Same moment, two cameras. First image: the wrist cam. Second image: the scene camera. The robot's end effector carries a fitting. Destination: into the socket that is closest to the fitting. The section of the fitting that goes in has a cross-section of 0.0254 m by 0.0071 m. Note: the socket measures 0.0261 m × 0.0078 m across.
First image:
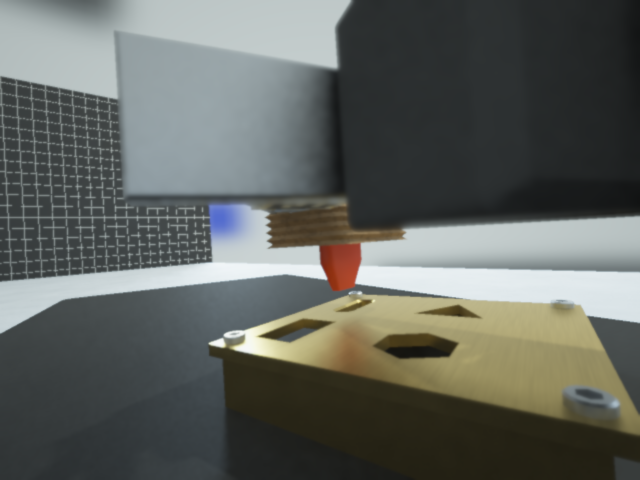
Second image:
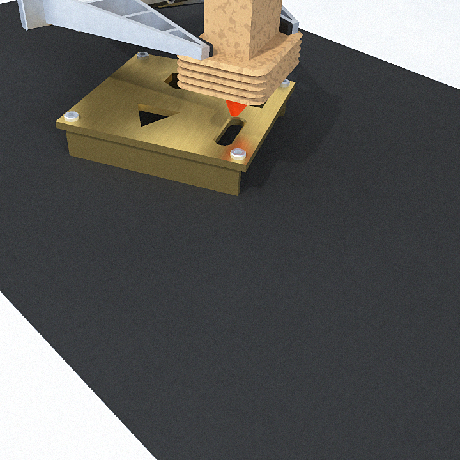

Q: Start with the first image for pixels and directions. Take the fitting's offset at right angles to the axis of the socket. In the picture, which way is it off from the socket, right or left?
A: left
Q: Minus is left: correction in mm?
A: 4 mm
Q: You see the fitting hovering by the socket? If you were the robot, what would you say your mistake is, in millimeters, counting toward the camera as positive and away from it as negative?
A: +4 mm
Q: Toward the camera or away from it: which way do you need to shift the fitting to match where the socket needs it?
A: Away
